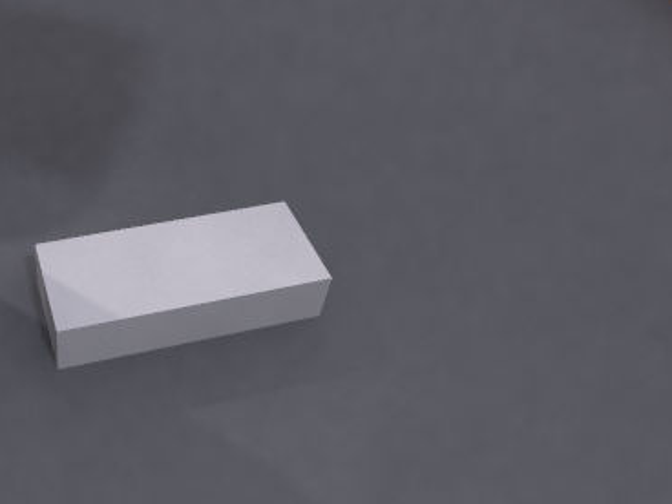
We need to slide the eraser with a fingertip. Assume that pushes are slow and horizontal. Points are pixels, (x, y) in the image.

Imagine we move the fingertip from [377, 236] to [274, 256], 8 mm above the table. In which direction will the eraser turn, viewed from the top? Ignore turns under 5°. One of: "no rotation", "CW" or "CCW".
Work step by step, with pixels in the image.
In the image, it goes mostly left.
The center of mass is at [178, 280]. Projected to the push's height, it's at [178, 274].
The push's line passes through the center of mass.
Pushing left, through the center of mass, slides it with almost no turn.
Answer: no rotation
